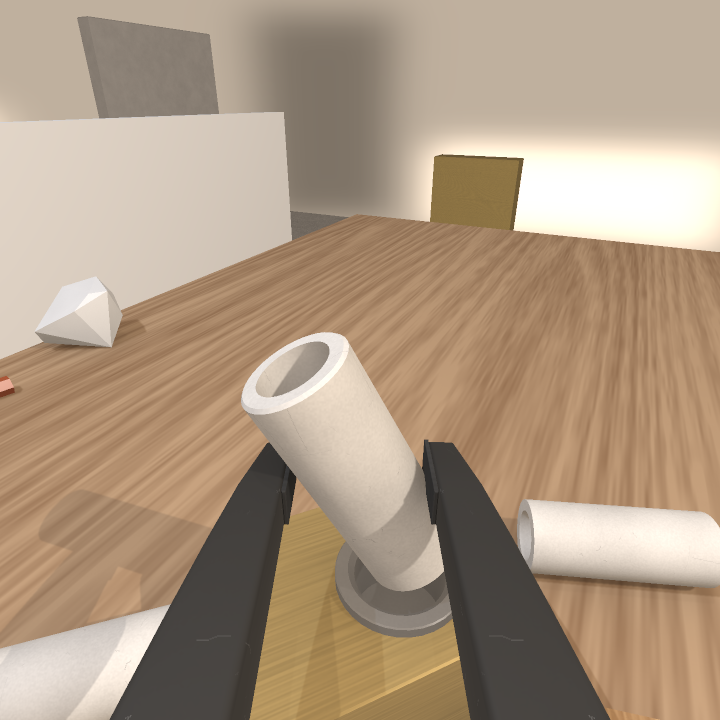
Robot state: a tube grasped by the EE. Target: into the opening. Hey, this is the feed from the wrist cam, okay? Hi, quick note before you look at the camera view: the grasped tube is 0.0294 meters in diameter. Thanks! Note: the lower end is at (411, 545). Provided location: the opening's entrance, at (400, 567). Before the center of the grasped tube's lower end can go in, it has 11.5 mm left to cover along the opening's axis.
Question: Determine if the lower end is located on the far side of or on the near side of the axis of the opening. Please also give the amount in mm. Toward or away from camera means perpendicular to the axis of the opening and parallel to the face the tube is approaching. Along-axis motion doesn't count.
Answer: near side, 0.9 mm
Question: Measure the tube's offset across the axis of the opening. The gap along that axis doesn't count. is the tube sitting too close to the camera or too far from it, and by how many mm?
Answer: too close to the camera, 0.9 mm
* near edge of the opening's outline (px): (397, 609)
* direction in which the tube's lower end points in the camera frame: [0.44, 0.76, 0.48]
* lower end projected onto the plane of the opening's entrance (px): (409, 570)
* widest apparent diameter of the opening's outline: 93 px
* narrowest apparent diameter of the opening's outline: 77 px
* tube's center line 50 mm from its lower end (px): (336, 433)
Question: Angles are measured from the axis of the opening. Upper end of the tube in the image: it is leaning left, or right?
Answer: left
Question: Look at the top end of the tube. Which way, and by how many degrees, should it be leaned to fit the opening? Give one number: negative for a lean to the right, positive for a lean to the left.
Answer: -25°
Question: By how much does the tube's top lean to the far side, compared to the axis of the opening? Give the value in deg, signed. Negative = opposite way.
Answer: -8
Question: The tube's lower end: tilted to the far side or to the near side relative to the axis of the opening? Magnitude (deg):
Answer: far side, 8 degrees
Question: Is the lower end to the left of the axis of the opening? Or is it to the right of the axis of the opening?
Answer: right
